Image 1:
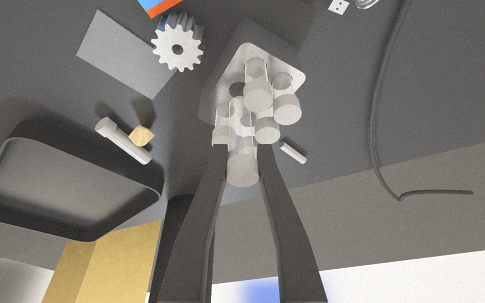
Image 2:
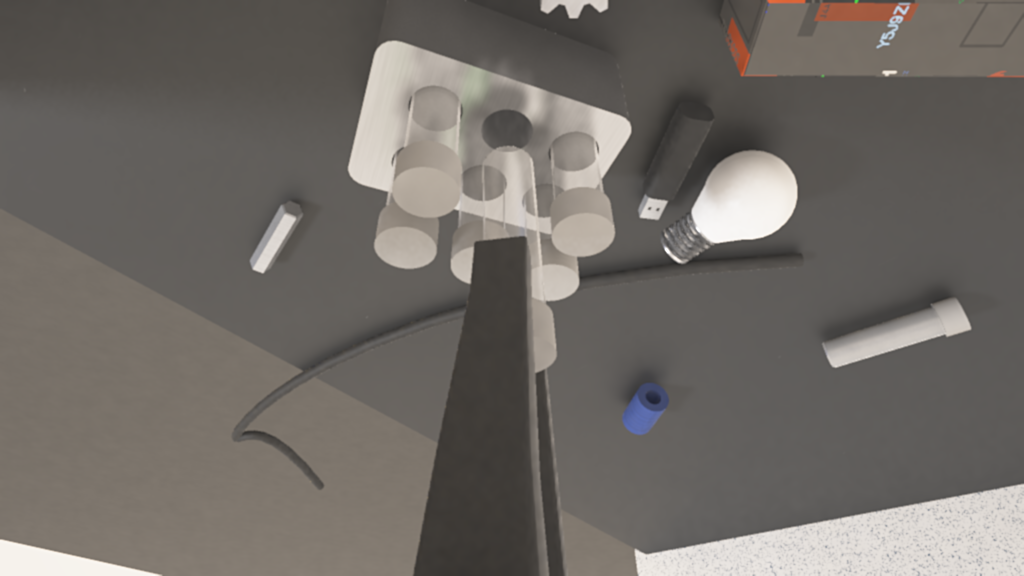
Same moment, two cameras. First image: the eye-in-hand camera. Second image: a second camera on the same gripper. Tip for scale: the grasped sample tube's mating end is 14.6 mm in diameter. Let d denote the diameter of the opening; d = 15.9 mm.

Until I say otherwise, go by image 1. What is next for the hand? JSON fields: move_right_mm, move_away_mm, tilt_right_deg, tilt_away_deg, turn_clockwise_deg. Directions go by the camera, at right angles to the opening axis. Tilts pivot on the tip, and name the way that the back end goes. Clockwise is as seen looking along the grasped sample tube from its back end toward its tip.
{"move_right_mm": -0.1, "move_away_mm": 0.1, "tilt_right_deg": -1, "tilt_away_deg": 2, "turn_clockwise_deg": 0}
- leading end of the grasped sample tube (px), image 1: (239, 103)
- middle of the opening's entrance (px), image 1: (239, 90)
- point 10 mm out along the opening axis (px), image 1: (239, 99)
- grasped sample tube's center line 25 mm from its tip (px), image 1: (240, 127)
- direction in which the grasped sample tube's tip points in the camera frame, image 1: [-0.03, -0.75, 0.66]
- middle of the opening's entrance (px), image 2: (507, 131)
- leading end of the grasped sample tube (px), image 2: (507, 164)
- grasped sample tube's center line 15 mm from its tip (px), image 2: (509, 200)
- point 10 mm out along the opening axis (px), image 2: (507, 152)
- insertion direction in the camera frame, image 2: [-0.01, -0.78, 0.62]
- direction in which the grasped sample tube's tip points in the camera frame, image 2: [-0.04, -0.79, 0.61]
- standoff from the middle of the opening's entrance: 15.0 mm
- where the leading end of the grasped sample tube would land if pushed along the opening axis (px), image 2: (507, 131)
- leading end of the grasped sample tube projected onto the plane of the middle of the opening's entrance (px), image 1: (239, 90)
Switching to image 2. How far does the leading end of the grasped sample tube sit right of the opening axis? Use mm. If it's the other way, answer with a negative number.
0.1
